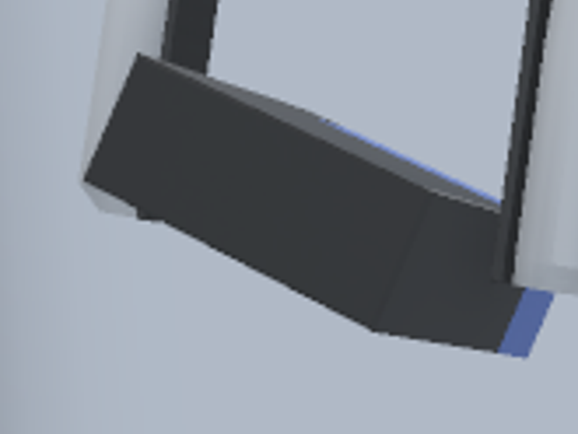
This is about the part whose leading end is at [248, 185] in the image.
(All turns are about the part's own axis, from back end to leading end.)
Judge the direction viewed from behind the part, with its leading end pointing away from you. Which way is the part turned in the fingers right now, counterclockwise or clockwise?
counterclockwise
